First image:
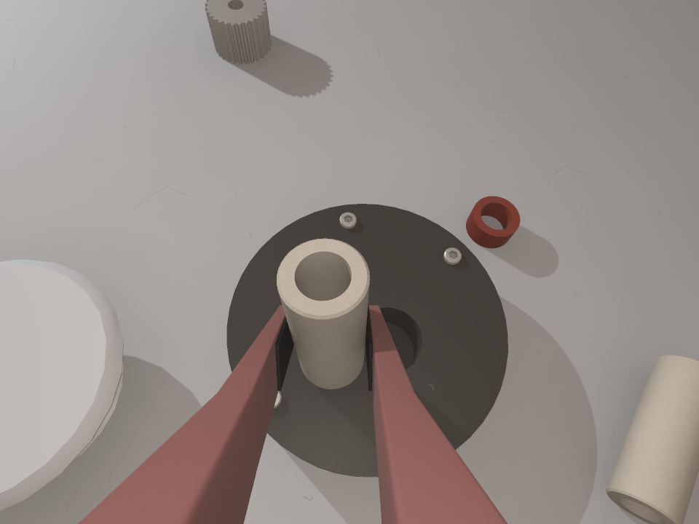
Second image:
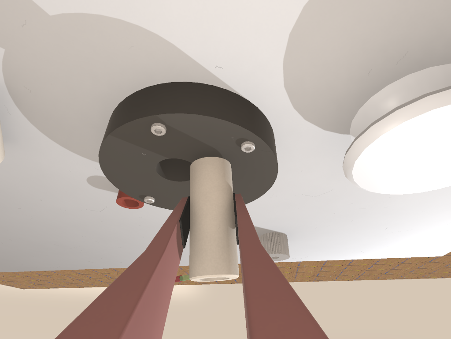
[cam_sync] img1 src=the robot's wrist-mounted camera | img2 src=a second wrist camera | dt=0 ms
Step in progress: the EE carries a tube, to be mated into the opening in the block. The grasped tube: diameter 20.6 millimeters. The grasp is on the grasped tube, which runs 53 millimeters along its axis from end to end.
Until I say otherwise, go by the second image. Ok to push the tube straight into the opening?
No. Swing the tube's tail end 4.2 deg left and 5.4 deg toward the camera, pivoting on its tip. Shift the tube 17 mm left and 11 mm away from the camera. Then push it straight in.
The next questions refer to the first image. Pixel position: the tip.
[332, 357]
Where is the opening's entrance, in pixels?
[389, 339]
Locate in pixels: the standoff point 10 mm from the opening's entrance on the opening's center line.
[393, 330]
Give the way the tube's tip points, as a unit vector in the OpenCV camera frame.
[0.00, 0.52, 0.85]
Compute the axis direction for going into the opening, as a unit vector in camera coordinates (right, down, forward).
[-0.05, 0.43, 0.90]
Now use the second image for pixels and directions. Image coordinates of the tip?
[210, 167]
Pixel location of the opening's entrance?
[177, 170]
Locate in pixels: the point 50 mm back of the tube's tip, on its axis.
[214, 272]
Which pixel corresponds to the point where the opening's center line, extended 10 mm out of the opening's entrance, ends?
[175, 186]
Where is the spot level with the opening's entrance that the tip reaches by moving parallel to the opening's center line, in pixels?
[211, 162]
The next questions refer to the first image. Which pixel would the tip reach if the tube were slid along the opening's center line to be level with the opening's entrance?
[331, 359]
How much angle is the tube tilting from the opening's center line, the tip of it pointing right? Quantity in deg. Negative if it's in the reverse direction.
4.6
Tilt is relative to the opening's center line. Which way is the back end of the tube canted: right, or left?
It's canted left.
